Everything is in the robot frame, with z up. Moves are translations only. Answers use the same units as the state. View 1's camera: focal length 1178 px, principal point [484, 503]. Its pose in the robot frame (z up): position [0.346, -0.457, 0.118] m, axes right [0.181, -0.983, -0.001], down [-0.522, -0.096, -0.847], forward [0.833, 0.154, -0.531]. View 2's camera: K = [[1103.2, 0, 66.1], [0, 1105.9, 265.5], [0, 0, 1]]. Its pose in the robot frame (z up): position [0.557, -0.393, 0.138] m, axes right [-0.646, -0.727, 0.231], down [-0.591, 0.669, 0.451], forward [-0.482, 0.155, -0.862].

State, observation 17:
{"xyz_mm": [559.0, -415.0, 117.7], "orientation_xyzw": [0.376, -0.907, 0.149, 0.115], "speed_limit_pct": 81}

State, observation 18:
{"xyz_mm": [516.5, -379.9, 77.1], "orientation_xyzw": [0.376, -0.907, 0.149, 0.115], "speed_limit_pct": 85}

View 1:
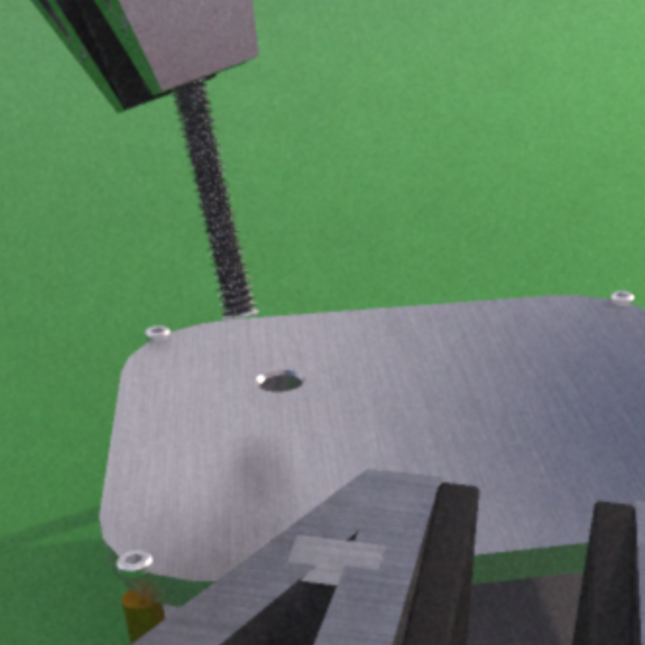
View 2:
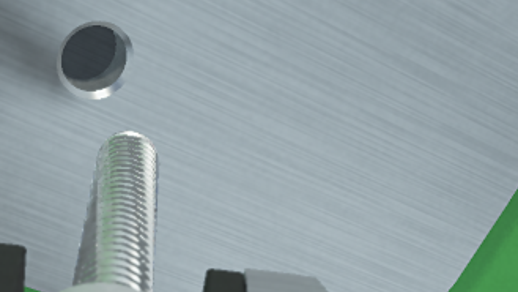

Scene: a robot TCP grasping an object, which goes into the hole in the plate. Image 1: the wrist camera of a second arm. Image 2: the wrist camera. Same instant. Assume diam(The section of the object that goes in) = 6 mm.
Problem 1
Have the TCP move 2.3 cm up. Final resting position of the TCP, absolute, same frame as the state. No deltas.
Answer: [516.5, -379.9, 100.1]
